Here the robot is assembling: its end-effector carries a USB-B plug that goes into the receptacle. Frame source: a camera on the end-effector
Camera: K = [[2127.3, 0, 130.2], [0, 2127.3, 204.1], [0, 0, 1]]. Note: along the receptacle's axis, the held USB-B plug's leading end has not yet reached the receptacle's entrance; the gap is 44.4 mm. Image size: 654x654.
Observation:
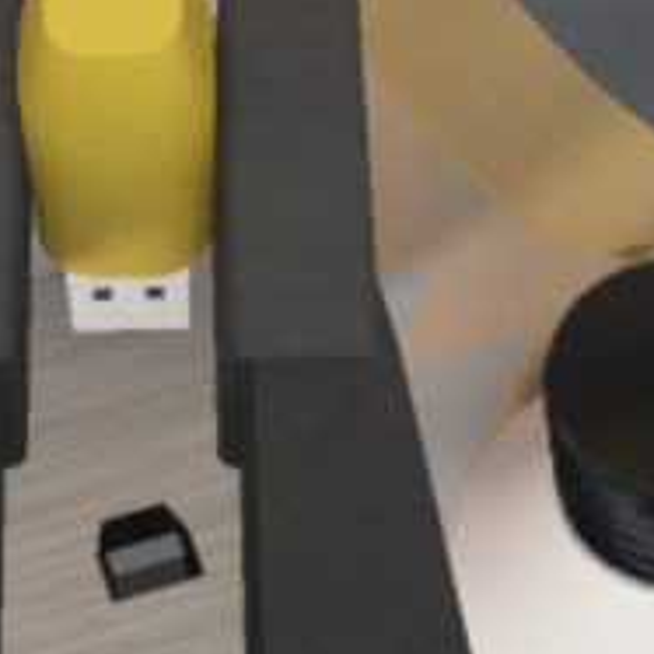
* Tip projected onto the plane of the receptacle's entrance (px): (145, 548)
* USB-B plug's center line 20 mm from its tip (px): (121, 135)
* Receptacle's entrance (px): (145, 550)
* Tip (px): (131, 283)
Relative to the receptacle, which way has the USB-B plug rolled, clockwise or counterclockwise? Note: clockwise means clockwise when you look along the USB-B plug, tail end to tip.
Clockwise
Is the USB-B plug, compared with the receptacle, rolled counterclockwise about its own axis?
No
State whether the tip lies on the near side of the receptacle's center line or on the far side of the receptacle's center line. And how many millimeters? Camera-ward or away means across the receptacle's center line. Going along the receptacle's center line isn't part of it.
0.1 mm to the far side
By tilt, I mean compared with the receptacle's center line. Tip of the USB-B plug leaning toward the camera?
No
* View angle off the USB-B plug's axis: 27°
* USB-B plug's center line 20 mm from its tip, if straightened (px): (122, 115)
